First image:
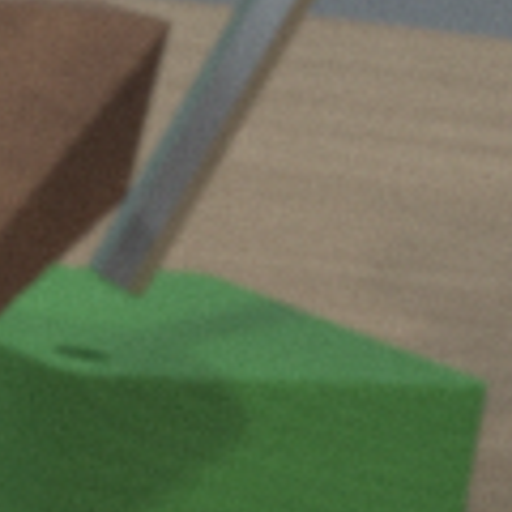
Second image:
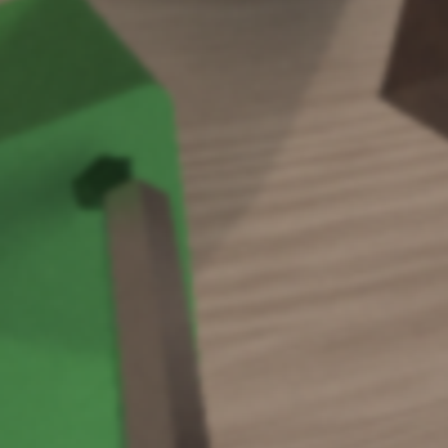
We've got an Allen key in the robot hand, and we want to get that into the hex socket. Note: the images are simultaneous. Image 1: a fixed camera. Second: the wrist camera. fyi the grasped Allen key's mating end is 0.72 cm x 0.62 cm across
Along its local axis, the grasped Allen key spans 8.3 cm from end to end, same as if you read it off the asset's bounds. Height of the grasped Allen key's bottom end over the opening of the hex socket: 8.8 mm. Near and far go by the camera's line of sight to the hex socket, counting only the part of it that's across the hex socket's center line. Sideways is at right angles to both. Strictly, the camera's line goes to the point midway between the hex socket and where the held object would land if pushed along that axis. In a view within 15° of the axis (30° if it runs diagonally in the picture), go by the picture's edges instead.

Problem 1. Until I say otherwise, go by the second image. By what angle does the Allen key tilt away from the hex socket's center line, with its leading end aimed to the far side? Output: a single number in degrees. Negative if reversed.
+16
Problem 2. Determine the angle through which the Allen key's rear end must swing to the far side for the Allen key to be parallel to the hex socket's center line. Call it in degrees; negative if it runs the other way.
+16
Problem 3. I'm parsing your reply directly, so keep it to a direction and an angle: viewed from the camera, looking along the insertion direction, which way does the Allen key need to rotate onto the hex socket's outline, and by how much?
counterclockwise 13°
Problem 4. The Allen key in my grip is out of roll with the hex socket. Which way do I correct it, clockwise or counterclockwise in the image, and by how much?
Counterclockwise, by 13°.
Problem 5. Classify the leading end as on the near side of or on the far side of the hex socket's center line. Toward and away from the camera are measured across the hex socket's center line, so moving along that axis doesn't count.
Near side
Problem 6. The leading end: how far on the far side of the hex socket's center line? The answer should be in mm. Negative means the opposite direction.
-3.1
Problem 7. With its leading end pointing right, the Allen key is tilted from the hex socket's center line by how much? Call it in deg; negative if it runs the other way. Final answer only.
+14
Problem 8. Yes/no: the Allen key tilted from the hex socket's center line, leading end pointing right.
Yes
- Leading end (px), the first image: (113, 284)
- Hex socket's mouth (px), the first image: (82, 353)
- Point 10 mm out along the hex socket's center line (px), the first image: (97, 266)
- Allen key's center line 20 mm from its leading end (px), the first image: (203, 127)
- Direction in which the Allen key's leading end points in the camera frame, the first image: [-0.50, 0.86, 0.12]
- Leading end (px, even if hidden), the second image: (134, 207)
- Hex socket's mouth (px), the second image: (103, 183)
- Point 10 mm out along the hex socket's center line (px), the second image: (144, 239)
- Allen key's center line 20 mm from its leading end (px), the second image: (150, 329)
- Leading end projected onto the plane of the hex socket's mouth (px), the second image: (99, 158)
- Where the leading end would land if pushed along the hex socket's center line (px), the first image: (100, 361)
